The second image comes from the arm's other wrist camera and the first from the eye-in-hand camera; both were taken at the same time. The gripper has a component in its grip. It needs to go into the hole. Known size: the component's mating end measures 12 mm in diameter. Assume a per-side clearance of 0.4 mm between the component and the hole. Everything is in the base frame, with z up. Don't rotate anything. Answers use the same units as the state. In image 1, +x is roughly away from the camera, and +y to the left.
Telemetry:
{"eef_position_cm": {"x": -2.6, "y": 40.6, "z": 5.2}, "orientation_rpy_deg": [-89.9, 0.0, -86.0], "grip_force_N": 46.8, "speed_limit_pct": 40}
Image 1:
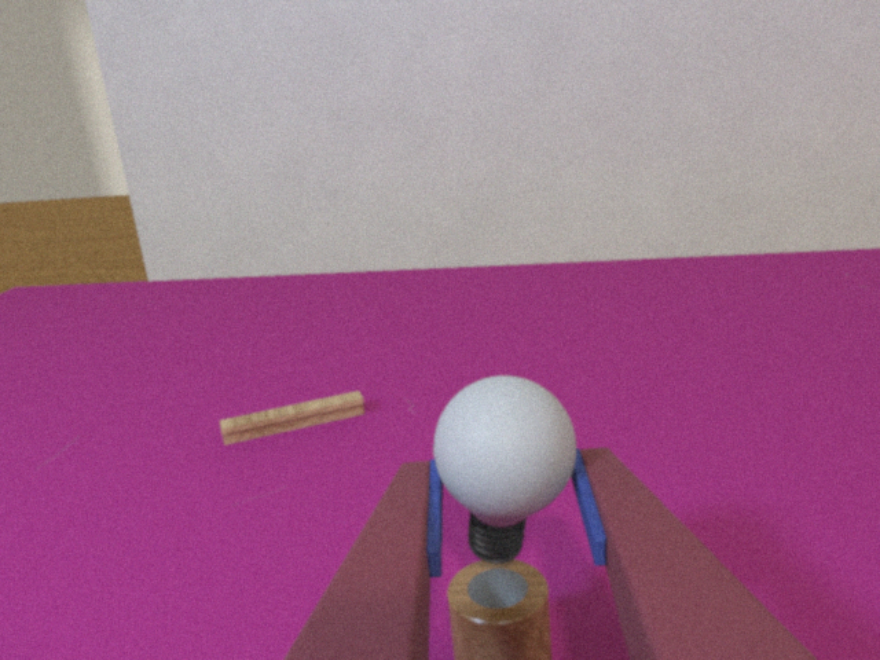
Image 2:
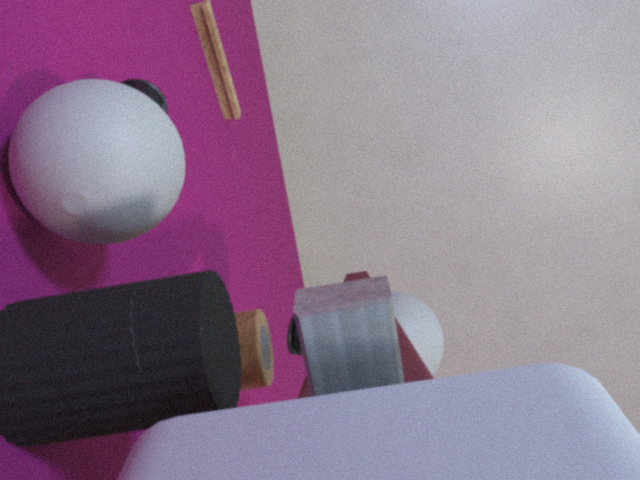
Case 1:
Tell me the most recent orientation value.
[-89.9, 0.0, -86.0]
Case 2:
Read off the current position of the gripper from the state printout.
{"x": -2.6, "y": 40.6, "z": 5.2}
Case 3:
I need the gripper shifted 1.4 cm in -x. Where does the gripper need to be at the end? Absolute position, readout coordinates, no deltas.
{"x": -4.0, "y": 40.6, "z": 5.2}
